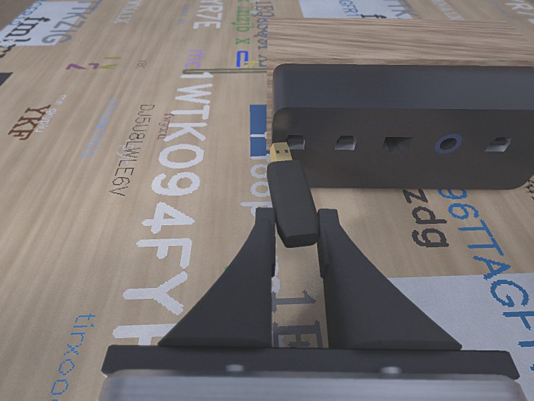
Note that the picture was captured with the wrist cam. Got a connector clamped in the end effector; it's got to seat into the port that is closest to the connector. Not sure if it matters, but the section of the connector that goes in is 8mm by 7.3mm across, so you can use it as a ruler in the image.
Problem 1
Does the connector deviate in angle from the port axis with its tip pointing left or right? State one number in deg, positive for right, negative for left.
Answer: -8
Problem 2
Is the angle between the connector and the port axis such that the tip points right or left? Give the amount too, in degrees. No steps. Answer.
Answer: 8° left
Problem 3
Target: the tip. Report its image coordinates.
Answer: (279, 148)
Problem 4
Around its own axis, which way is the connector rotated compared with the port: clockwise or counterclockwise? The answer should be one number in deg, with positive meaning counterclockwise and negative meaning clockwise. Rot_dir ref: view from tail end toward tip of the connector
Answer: -1
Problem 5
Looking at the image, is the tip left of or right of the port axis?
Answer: left
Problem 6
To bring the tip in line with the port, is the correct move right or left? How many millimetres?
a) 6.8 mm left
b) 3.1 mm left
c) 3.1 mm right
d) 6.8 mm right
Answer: d
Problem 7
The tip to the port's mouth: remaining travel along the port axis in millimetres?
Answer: 4.4 mm
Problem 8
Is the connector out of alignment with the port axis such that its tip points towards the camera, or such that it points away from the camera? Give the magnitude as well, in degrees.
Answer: 3° towards
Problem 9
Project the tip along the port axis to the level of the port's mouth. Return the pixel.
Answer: (279, 142)
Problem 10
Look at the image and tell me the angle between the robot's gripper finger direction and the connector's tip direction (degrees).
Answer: 9
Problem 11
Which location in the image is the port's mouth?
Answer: (294, 142)
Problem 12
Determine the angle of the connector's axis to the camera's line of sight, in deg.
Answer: 44
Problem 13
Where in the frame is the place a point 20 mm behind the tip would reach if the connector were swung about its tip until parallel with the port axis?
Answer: (280, 183)
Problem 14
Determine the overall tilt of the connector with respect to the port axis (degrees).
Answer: 9
